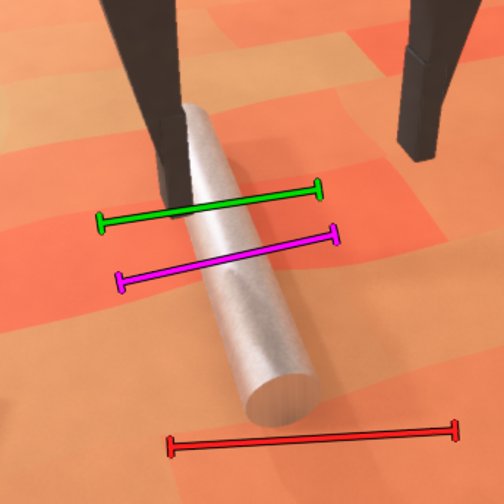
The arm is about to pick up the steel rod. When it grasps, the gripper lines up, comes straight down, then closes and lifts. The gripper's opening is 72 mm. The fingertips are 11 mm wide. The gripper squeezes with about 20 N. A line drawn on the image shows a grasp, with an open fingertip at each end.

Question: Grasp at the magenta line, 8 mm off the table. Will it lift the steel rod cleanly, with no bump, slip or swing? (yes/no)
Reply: yes
